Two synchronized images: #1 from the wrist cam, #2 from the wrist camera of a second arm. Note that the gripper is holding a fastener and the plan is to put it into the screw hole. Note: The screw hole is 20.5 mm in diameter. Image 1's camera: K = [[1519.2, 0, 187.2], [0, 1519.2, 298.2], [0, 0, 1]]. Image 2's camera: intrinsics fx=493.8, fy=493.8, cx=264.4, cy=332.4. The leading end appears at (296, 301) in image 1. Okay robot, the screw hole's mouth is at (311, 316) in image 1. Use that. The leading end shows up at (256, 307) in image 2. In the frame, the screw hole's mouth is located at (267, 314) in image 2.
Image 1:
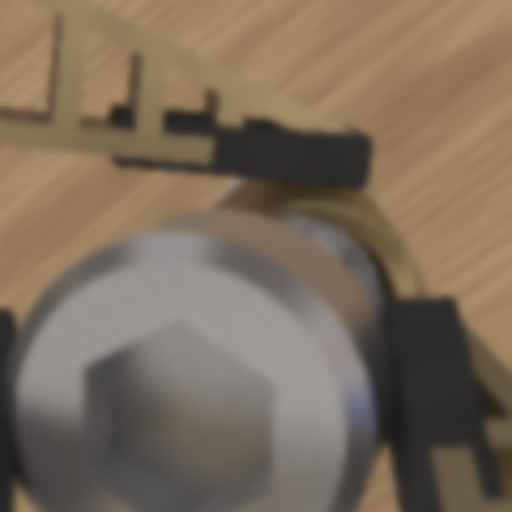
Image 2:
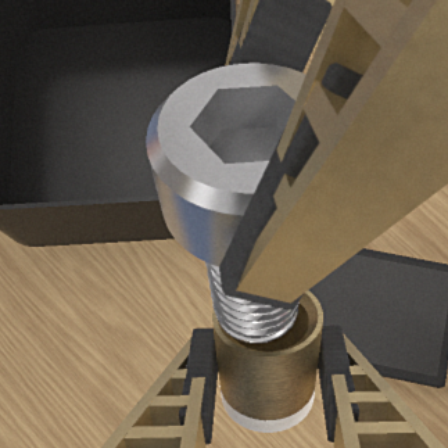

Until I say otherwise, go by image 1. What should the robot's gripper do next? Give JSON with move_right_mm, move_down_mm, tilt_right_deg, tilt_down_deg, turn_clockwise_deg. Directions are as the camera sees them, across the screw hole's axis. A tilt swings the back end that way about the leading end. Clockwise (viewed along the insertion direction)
{"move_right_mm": 2.1, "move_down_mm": 3.0, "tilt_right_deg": 15, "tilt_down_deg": 1, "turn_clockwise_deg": 0}
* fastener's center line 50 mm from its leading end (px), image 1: (178, 427)
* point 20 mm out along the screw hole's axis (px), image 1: (326, 364)
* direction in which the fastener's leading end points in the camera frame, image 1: [0.25, -0.20, 0.95]
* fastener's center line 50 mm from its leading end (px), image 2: (252, 127)
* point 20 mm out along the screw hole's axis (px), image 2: (267, 248)
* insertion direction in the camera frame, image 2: [0.00, 0.68, 0.73]
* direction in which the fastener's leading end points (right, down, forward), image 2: [-0.01, 0.47, 0.88]
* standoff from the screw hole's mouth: 4.9 mm
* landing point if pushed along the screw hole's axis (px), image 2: (256, 321)
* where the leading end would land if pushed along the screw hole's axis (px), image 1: (293, 291)
